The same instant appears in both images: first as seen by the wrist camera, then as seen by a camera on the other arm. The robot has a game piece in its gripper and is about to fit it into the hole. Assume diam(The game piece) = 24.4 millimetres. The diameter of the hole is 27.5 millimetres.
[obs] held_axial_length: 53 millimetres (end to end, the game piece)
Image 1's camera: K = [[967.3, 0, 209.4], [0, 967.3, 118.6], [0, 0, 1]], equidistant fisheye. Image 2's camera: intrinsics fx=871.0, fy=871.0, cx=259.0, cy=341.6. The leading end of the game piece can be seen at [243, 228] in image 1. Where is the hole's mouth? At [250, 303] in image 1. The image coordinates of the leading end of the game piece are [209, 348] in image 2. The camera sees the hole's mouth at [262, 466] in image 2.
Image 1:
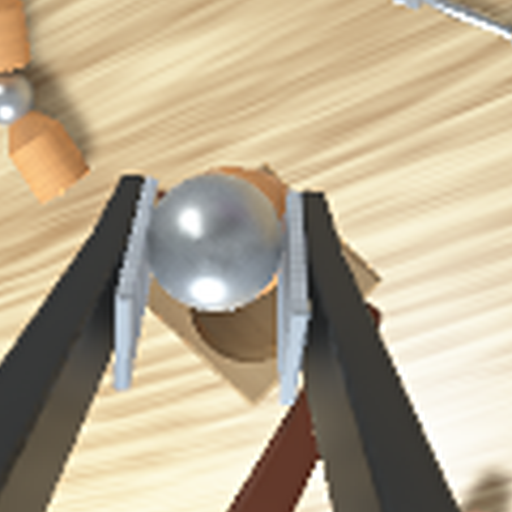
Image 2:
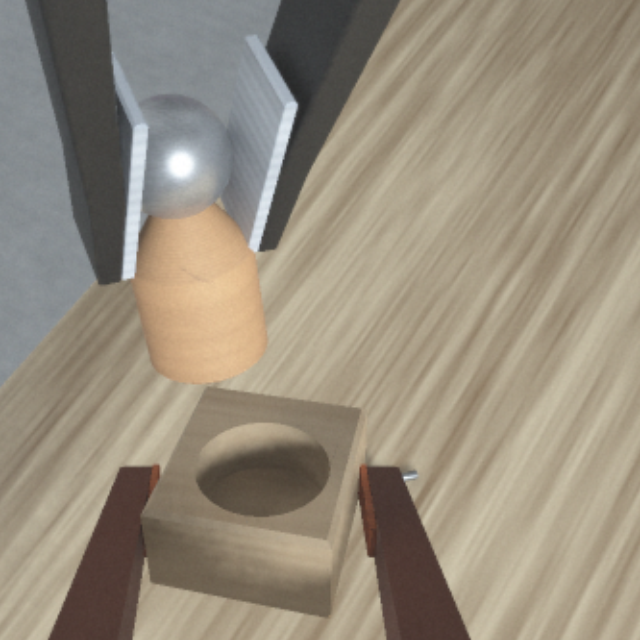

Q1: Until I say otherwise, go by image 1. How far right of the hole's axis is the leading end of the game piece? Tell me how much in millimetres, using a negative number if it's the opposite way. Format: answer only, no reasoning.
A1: -1.3
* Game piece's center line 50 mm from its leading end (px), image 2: [162, 114]

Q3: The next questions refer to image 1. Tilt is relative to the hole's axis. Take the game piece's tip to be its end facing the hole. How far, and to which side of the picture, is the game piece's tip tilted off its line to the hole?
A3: 5° to the right

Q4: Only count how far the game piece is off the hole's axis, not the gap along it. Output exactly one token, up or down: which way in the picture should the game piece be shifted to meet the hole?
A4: down

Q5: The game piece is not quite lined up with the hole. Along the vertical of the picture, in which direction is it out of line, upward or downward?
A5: Upward
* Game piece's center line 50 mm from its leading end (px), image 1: [207, 245]
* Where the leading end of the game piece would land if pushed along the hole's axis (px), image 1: [245, 220]
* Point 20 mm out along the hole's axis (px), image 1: [249, 320]
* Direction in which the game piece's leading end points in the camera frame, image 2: [0.13, 0.81, 0.57]
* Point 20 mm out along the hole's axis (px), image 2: [259, 388]
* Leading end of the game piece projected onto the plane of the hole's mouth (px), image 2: [214, 418]
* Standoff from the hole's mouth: 18.6 mm

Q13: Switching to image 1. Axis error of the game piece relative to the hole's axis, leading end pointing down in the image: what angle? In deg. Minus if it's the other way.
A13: 3

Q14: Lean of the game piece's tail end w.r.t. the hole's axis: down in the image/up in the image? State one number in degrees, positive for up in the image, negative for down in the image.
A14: 3
